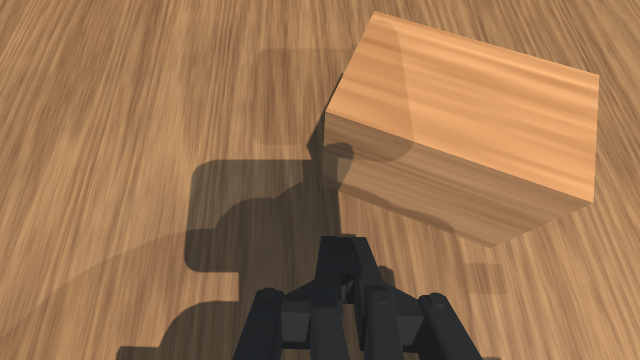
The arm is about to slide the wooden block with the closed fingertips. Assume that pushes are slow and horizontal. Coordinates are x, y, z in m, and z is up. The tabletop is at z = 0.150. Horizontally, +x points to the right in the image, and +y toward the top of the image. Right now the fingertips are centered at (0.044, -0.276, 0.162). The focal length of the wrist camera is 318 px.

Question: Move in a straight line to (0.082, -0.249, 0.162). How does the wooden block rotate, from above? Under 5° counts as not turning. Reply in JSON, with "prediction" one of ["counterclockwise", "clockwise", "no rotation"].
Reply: {"prediction": "counterclockwise"}

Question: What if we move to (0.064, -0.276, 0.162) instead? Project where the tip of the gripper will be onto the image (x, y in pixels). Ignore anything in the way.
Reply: (396, 251)
